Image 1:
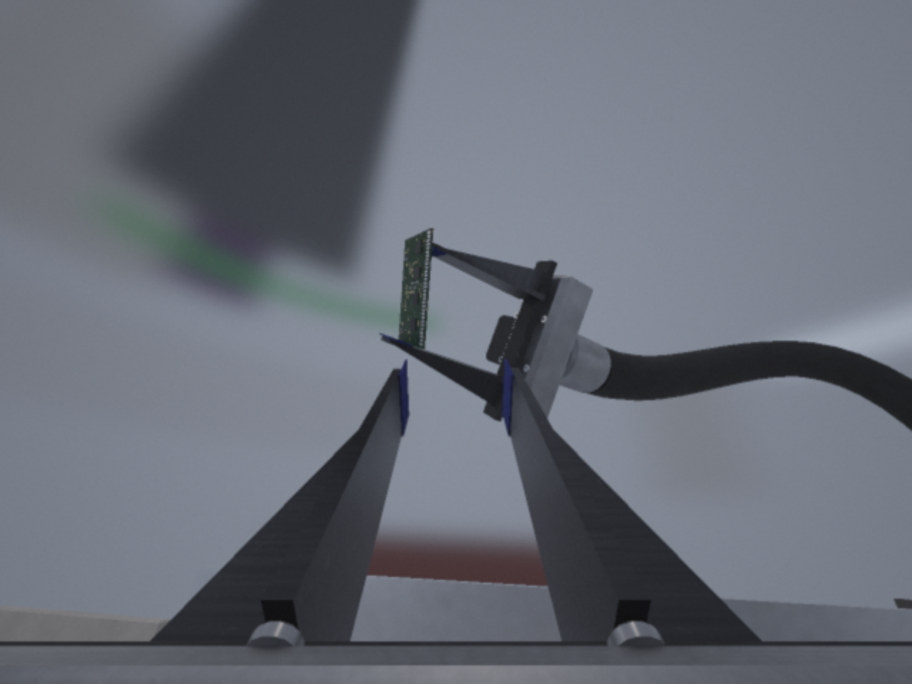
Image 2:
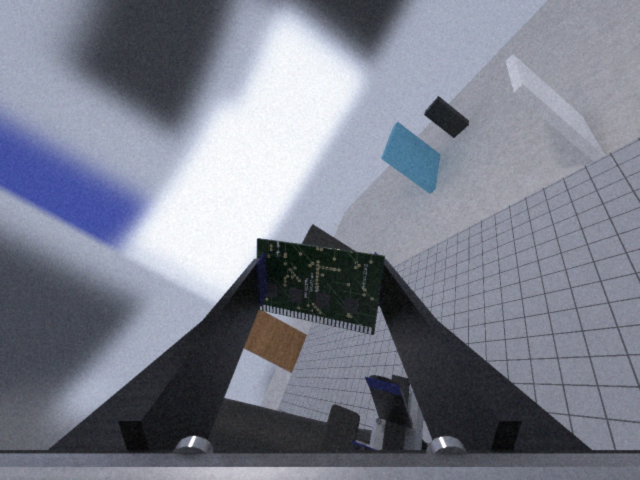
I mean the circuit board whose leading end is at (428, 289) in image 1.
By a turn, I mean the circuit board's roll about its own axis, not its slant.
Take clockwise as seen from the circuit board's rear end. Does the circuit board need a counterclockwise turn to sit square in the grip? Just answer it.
yes
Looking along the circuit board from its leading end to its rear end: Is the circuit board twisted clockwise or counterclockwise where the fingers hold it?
counterclockwise
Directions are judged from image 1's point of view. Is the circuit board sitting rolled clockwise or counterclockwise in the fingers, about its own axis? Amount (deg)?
counterclockwise, 16°
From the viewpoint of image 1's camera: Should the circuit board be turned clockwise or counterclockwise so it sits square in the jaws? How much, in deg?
clockwise, 16°
